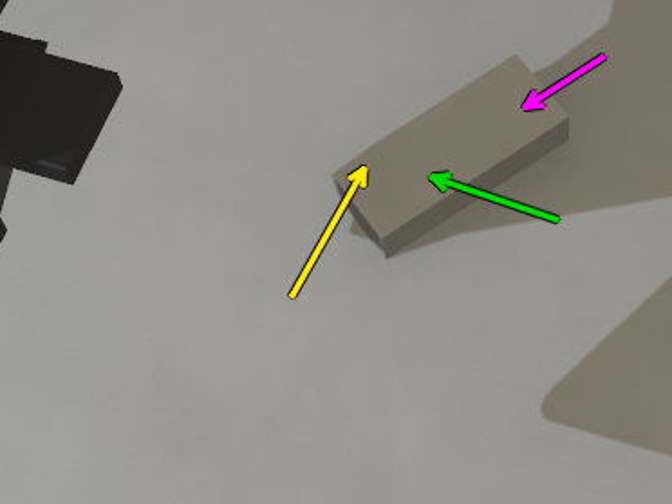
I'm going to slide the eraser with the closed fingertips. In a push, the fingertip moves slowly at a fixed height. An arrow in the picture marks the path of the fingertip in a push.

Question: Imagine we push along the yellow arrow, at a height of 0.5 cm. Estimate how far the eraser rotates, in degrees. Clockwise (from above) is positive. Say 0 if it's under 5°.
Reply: 16
